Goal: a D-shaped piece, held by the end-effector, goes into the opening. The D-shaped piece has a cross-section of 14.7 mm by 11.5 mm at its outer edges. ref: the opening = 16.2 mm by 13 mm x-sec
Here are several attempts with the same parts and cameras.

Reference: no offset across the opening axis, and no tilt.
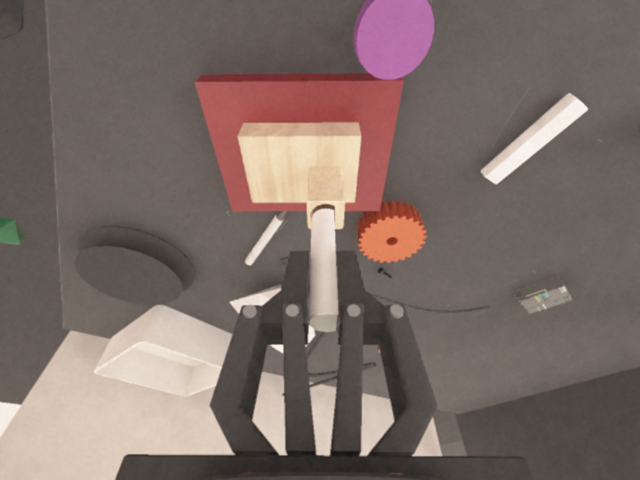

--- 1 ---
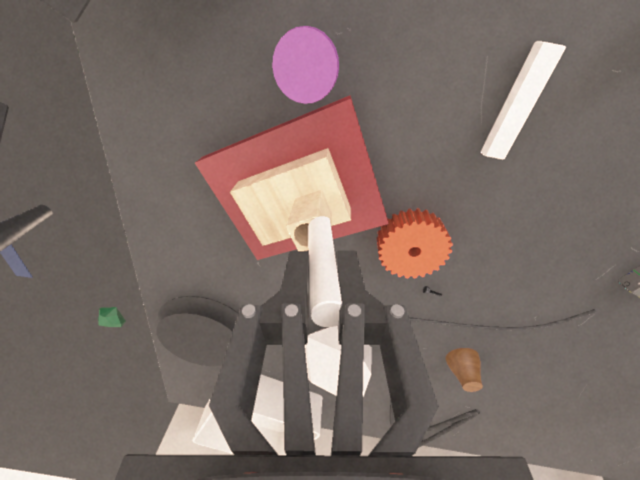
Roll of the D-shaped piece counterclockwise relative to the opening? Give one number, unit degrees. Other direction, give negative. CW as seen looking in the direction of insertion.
-22

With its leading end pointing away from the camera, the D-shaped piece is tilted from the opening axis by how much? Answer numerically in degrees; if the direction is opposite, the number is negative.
+1

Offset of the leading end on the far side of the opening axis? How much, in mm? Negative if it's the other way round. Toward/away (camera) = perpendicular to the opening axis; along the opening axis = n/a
-8

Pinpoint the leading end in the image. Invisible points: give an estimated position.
(321,227)

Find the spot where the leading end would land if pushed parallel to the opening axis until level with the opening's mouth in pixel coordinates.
(321,225)

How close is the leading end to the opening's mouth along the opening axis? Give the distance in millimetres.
2 mm

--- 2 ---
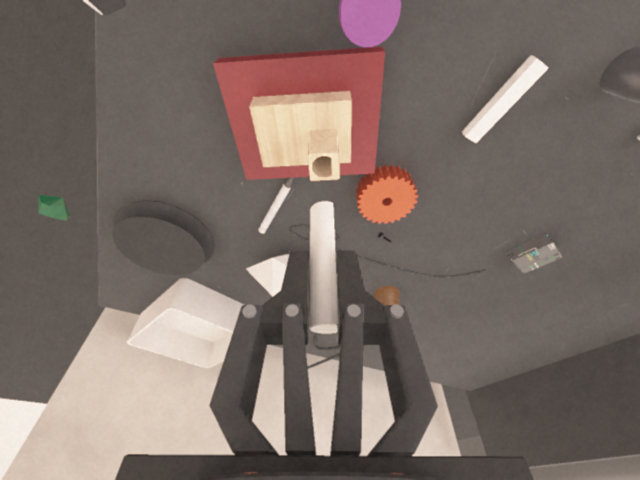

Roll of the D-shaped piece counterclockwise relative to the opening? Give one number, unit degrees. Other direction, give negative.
-3

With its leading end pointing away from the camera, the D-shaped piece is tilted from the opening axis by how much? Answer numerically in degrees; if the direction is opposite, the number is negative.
-12

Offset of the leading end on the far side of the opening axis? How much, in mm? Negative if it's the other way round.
-5

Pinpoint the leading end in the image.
(324,209)

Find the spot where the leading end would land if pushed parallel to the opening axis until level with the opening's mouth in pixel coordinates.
(324,160)

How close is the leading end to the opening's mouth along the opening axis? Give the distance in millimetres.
50 mm

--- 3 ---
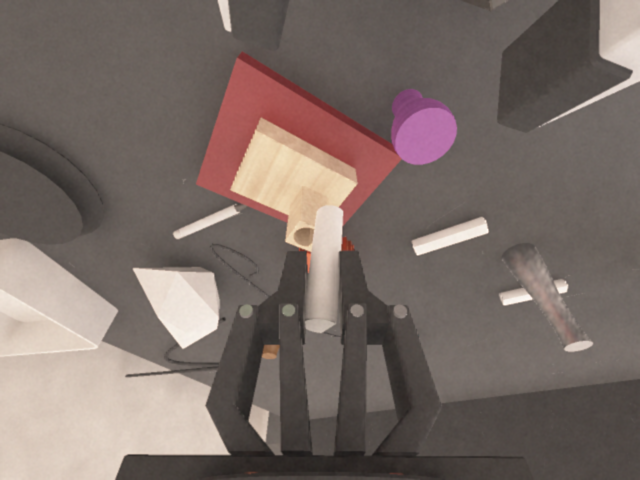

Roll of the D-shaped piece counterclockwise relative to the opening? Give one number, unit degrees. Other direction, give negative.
+3

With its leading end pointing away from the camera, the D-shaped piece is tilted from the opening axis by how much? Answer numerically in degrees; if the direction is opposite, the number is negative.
-6

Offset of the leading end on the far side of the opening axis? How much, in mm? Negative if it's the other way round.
-22

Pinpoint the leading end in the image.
(330,214)

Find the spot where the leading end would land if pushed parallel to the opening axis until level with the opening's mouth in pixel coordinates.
(330,209)

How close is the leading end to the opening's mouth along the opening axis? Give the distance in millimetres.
4 mm

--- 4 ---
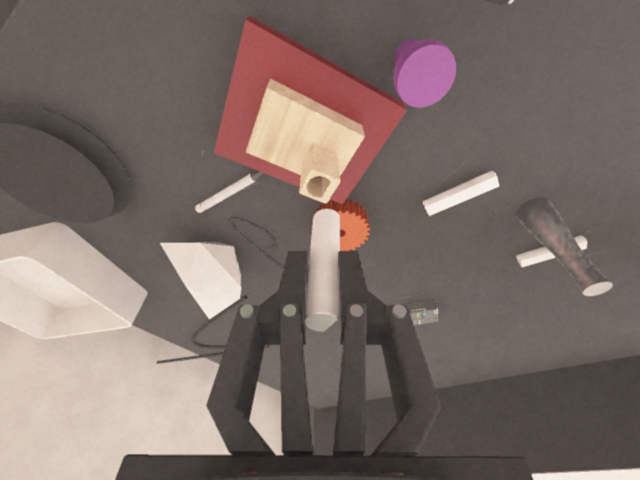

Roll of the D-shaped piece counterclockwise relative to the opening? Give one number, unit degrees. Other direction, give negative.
-1

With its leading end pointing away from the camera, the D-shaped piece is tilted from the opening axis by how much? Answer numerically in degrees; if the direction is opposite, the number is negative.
0

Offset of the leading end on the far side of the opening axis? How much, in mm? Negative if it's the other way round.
-3

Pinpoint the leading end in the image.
(327,219)

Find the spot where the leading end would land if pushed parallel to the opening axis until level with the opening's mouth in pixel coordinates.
(326,182)

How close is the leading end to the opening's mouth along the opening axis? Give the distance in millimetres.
34 mm

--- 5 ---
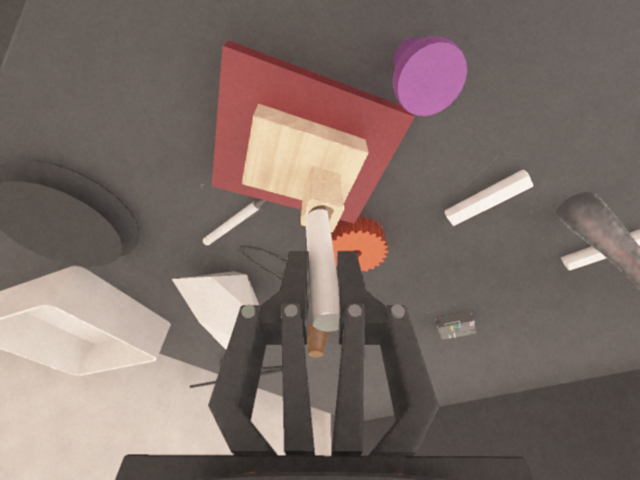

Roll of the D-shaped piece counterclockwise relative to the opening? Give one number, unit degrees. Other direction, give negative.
+19

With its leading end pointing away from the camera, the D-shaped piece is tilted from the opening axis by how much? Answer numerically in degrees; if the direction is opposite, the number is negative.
0

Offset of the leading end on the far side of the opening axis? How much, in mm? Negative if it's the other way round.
-4

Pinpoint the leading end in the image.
(319,219)

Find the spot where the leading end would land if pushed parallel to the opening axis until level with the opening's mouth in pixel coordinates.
(319,211)

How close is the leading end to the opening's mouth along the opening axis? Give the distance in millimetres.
7 mm

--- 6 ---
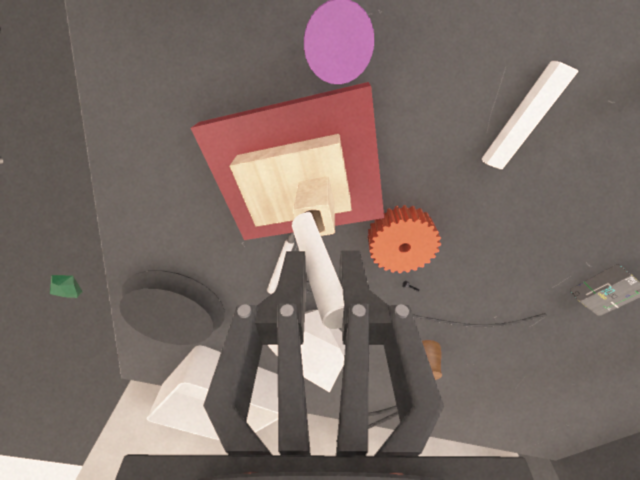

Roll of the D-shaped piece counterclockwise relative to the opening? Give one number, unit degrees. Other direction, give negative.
-1

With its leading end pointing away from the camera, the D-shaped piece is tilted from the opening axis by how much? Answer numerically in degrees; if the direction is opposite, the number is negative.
-2

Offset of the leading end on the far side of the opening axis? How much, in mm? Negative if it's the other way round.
-1

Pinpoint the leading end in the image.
(305,223)

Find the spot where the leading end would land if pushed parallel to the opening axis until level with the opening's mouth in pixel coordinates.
(305,219)

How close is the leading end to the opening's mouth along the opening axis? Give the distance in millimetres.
4 mm

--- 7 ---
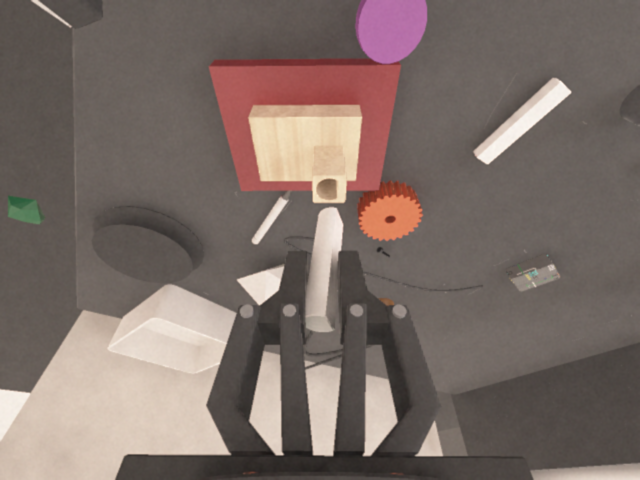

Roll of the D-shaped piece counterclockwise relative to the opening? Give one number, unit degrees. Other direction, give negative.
+19

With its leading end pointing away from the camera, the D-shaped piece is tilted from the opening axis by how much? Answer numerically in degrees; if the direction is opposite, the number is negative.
0

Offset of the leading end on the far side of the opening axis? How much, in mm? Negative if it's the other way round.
-1

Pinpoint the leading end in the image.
(332,217)

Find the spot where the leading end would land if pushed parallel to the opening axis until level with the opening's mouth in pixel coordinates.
(331,188)

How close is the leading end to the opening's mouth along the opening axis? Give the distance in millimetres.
25 mm
